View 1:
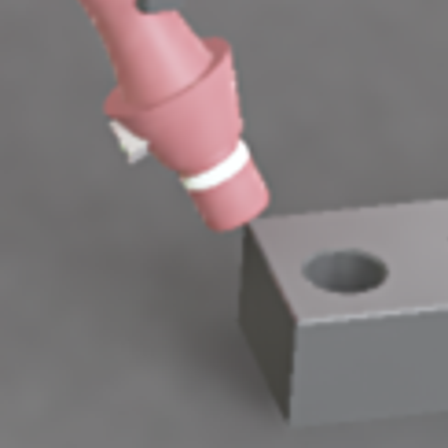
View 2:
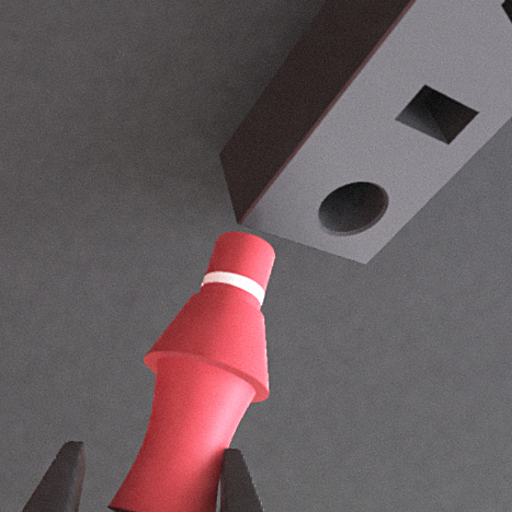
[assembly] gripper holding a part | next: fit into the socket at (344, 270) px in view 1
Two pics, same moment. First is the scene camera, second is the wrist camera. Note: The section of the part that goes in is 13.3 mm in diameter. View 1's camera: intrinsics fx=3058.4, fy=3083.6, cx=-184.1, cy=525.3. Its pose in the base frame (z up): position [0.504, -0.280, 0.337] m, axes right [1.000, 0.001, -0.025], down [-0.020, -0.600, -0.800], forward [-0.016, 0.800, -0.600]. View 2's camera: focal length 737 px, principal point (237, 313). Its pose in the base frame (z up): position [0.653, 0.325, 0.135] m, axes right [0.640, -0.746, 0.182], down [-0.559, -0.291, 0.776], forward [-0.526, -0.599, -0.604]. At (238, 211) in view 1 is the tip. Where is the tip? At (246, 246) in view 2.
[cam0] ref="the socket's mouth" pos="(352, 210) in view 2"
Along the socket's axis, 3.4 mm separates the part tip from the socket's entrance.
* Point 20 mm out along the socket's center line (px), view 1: (353, 178)
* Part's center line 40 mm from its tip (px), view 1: (144, 37)
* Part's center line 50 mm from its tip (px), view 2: (178, 468)
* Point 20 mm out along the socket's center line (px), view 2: (379, 277)
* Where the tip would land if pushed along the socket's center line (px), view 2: (243, 235)
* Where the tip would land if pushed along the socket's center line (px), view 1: (237, 227)
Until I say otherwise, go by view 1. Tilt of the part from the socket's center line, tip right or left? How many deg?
Right, 30°
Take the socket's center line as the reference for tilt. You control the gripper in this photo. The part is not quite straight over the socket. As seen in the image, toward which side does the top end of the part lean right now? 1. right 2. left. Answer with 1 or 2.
2
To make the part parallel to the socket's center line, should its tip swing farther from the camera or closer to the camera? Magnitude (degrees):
Farther, 5°
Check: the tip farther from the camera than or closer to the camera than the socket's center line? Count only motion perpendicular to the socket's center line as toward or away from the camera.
Farther
